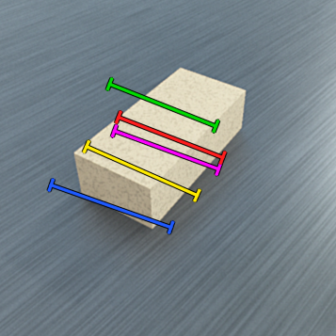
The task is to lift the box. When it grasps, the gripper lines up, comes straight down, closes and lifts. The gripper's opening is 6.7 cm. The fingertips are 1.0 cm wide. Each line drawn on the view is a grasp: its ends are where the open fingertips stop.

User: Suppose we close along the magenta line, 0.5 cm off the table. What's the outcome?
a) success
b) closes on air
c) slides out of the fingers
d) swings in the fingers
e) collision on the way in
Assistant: a
